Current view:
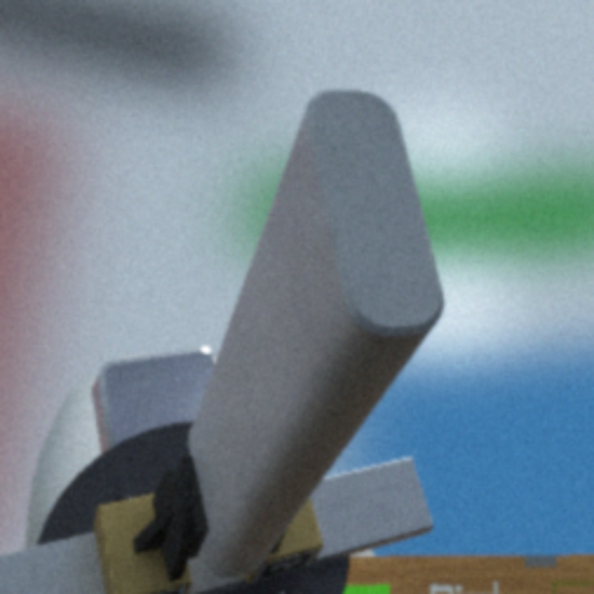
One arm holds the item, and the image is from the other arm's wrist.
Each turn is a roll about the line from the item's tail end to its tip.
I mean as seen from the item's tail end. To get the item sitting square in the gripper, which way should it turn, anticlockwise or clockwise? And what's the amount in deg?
Clockwise, 4 degrees
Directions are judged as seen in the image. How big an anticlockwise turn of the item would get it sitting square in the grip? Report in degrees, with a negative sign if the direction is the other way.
+4
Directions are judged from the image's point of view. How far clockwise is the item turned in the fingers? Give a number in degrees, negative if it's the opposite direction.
+4
